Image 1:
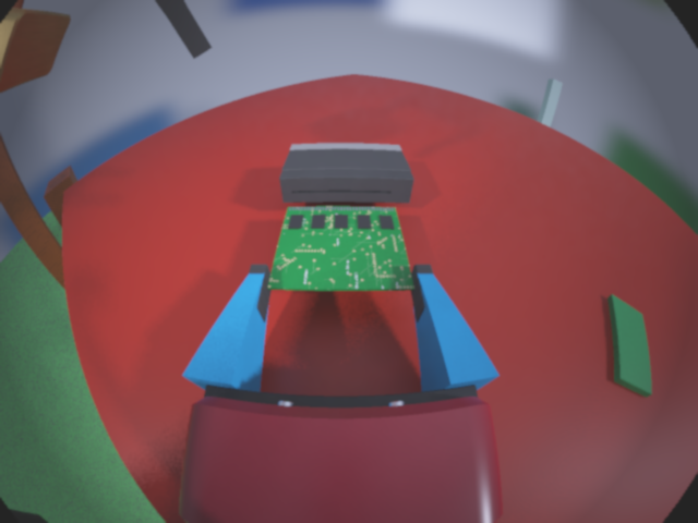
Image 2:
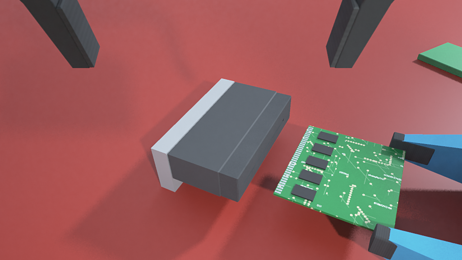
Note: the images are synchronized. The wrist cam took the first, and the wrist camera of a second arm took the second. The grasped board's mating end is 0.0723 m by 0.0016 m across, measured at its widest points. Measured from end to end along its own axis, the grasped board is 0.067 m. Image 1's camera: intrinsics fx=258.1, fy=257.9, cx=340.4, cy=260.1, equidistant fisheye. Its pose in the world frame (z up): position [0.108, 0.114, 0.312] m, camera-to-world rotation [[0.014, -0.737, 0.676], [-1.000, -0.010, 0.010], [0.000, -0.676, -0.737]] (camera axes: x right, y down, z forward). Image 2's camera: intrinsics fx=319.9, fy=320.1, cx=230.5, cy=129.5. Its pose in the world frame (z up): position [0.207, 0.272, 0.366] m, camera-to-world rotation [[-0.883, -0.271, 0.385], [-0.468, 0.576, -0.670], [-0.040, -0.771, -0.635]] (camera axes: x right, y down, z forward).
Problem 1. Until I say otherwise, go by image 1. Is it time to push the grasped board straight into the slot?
Yes. It's lined up and straight, so slide it straight in.
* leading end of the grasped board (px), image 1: (341, 207)
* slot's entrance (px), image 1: (341, 191)
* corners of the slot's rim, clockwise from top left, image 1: (292, 191), (390, 191), (389, 193), (293, 193)
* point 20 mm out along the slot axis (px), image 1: (341, 207)
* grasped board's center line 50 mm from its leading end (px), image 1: (341, 263)
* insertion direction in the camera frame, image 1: [0.00, -0.74, 0.68]
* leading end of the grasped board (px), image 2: (292, 156)
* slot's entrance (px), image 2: (265, 148)
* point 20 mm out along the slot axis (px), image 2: (293, 156)
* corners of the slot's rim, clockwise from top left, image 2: (283, 118), (283, 121), (244, 183), (244, 181)
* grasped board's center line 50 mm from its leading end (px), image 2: (369, 180)
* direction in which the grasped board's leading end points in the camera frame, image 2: [-0.89, -0.27, 0.38]
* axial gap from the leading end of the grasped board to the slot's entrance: 19.8 mm
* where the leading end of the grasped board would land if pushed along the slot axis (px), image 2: (265, 148)
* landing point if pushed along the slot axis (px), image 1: (341, 191)
